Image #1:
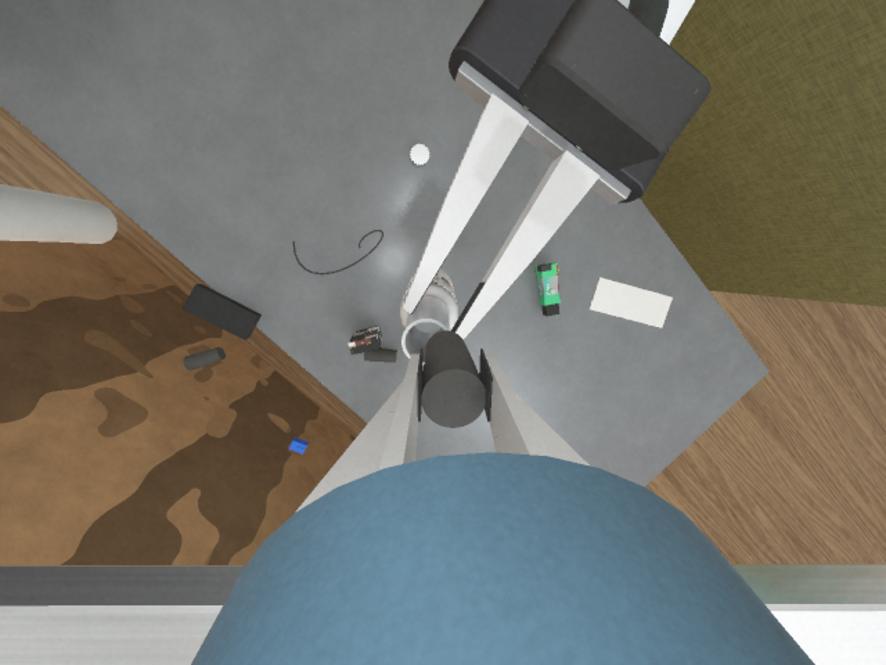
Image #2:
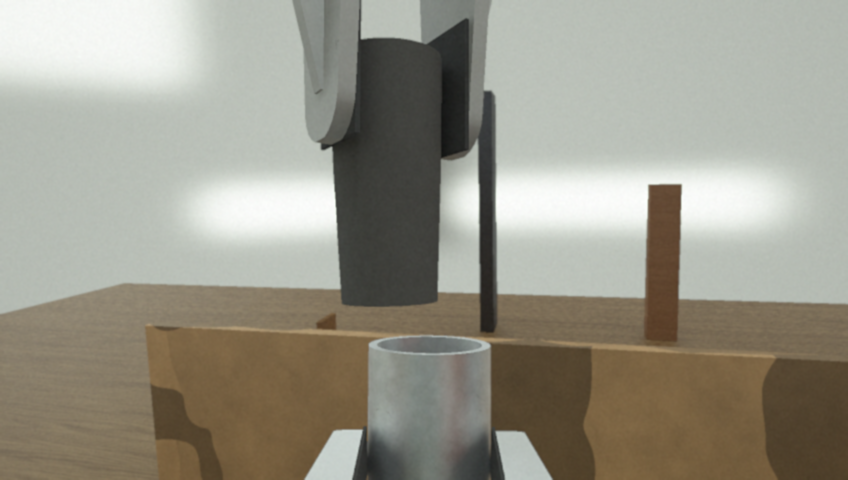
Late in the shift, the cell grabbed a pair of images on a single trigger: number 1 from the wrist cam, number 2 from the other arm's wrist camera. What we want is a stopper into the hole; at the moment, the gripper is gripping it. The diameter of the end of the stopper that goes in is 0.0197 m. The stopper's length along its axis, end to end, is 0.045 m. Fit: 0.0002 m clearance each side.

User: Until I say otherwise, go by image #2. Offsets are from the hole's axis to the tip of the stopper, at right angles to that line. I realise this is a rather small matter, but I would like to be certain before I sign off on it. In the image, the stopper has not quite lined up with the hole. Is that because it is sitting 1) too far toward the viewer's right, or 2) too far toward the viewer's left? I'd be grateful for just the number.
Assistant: 2

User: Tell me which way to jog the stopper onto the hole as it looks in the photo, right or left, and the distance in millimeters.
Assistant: Right, 8 millimeters

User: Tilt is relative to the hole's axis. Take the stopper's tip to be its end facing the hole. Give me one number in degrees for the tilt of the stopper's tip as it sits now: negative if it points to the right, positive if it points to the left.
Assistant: -2°

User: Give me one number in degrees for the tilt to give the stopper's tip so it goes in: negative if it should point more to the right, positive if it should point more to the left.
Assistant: +2°

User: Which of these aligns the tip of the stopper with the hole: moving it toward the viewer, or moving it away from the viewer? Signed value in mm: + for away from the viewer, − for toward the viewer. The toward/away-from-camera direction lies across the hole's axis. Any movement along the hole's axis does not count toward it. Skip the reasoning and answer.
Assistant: 4

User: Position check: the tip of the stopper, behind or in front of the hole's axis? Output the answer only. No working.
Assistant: in front

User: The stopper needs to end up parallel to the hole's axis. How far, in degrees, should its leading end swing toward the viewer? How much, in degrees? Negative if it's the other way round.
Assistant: 1
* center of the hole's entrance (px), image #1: (426, 342)
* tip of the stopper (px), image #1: (445, 349)
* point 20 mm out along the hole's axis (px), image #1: (425, 359)
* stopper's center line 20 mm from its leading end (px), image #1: (448, 367)
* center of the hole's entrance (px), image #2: (429, 344)
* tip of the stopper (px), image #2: (389, 301)
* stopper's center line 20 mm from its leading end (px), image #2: (387, 193)
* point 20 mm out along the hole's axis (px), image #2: (430, 240)
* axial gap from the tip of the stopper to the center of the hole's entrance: 8 mm
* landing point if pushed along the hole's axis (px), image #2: (389, 347)
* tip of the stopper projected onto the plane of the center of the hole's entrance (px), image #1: (445, 343)
